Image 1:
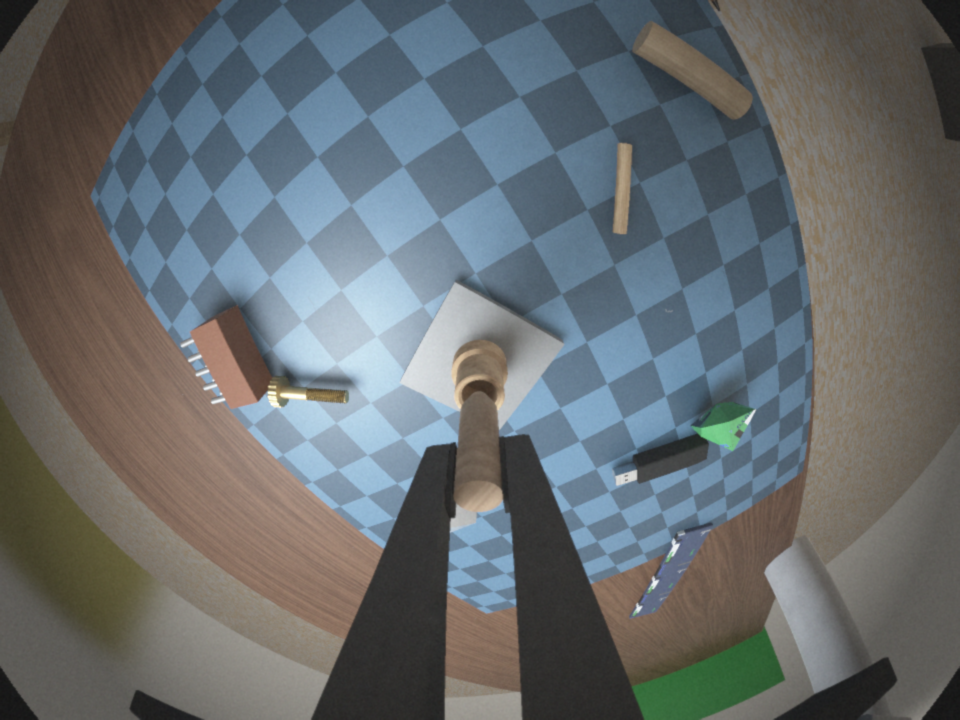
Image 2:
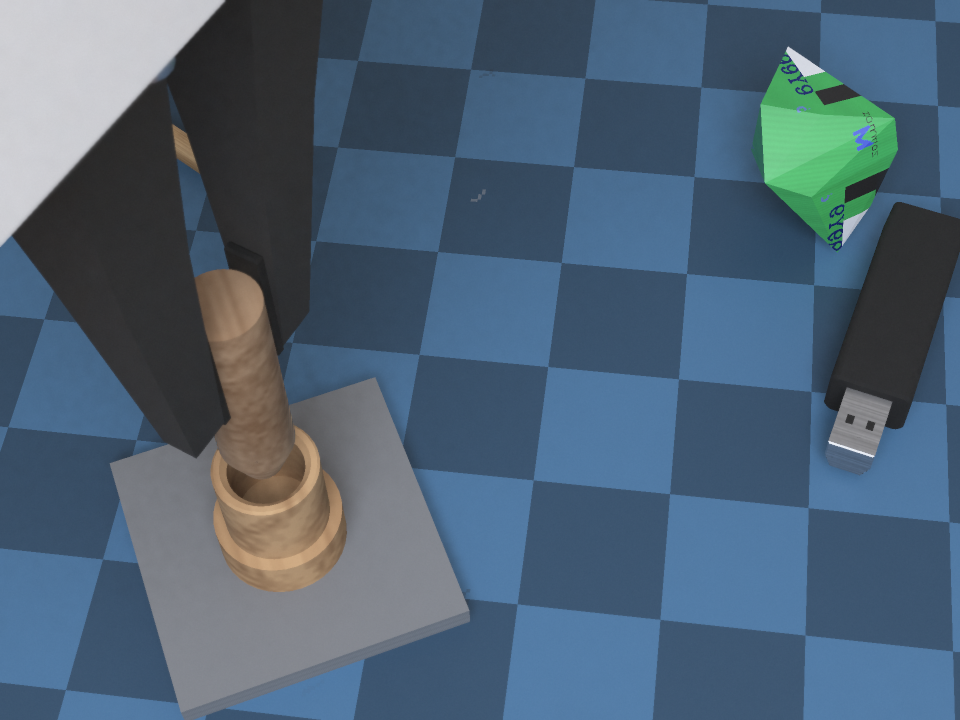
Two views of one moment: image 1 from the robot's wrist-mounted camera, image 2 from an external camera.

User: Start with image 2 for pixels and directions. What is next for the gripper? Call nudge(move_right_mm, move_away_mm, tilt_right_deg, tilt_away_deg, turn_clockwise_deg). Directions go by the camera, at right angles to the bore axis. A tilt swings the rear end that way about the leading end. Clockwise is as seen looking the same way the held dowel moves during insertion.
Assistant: nudge(0.1, 0.1, 0, 0, 0)
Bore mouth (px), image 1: (479, 396)
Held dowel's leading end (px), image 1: (479, 399)
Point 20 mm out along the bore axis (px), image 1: (479, 435)
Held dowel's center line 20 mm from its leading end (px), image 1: (478, 438)
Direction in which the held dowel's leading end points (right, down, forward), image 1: [0.00, -0.46, 0.89]
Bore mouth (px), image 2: (265, 465)
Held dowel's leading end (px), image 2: (262, 461)
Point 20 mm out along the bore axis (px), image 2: (246, 397)
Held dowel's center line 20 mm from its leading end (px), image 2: (243, 393)
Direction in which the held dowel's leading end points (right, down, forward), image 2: [0.03, 0.55, 0.84]
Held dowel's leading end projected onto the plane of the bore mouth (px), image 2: (264, 466)
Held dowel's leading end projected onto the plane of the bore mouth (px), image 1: (479, 396)
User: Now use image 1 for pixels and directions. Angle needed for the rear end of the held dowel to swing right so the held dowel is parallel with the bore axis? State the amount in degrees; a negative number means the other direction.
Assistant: 0
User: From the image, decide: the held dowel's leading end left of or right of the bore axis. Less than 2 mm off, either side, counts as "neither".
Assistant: neither
